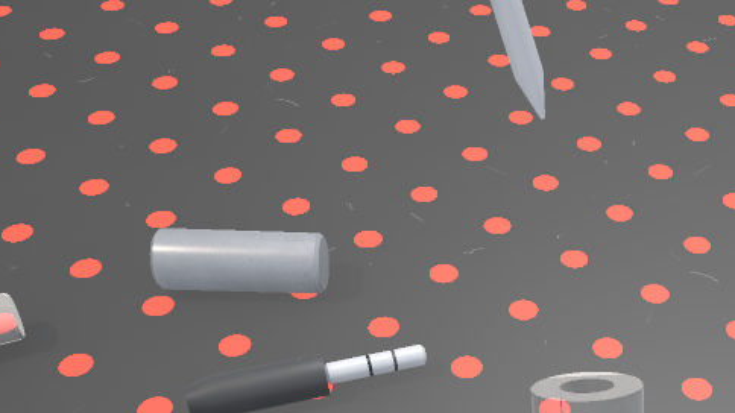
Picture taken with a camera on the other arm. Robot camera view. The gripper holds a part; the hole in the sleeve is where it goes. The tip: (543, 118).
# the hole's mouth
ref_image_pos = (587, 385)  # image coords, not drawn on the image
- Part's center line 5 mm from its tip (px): (523, 57)
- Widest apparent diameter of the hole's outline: 55 px
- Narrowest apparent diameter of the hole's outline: 14 px
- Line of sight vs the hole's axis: 75°
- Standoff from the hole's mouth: 22 mm
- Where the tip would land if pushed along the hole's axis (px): (558, 379)

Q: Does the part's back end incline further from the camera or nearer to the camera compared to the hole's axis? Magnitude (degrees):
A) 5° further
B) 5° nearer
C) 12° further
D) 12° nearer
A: A

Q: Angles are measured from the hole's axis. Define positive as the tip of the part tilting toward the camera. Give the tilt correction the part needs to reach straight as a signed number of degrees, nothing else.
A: -5

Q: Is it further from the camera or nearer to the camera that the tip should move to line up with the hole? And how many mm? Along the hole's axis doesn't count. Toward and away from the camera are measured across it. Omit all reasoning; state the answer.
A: 3 mm nearer

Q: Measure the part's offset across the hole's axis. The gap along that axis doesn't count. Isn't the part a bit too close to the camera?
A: No
